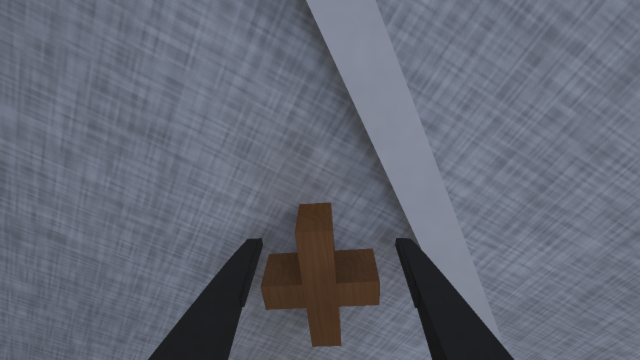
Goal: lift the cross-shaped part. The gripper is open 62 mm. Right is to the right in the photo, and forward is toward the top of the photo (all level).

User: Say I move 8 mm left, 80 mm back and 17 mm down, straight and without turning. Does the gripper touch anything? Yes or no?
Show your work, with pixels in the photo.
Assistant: Path of the gripper's tip: (328, 241) to (314, 323)
Height above the table: 25 mm to 8 mm
After 28 mm, a finger hits the cross-shaped part at (261, 287).
Answer: Yes

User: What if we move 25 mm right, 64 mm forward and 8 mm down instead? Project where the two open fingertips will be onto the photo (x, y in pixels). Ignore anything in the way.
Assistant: (315, 99) and (475, 97)

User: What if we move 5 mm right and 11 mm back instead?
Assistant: (274, 260) and (402, 260)
